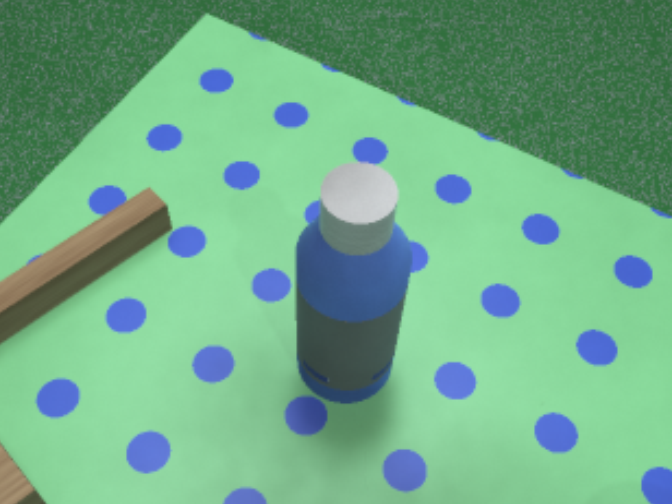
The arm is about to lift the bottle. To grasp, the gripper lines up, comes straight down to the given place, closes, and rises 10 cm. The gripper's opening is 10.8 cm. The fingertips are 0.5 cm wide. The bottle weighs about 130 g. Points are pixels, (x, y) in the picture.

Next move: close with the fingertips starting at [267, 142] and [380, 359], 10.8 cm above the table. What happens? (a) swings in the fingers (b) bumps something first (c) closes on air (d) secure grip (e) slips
e
